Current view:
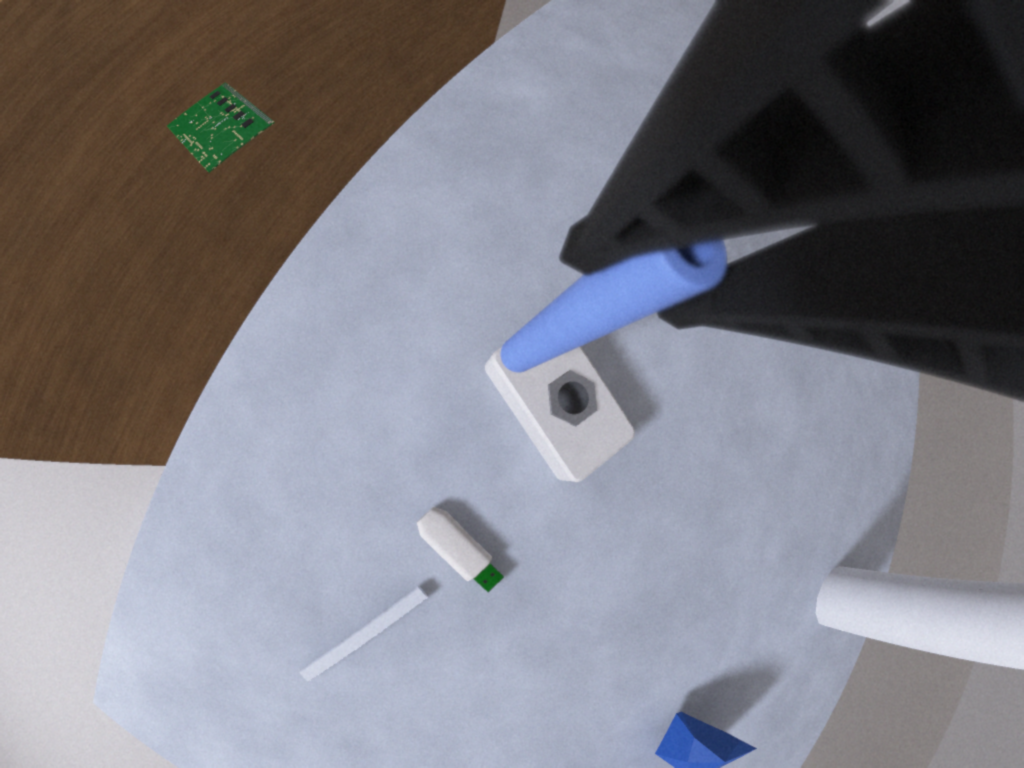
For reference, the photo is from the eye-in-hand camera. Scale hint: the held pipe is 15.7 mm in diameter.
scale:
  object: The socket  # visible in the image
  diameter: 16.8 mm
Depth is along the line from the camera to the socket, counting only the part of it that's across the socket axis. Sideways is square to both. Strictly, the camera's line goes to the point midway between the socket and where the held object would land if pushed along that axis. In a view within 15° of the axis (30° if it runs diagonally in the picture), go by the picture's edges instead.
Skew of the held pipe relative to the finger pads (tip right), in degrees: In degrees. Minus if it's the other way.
8

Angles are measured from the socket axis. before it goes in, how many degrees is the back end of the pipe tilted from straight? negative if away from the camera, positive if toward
+3°

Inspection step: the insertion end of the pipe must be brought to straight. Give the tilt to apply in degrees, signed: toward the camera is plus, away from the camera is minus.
3°

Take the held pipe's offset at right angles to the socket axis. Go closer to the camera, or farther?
Farther.

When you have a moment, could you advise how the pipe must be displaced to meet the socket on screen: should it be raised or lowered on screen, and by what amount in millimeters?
Lowered, 30.8 mm

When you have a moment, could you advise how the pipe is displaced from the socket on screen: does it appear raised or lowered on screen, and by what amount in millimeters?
Raised, 30.8 mm
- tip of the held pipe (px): (518, 354)
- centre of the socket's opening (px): (573, 397)
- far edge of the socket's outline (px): (586, 389)
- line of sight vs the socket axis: 23 degrees
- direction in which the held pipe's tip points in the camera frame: [-0.20, 0.09, 0.97]
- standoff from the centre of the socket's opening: 23.3 mm
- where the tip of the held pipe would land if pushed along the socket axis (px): (506, 366)
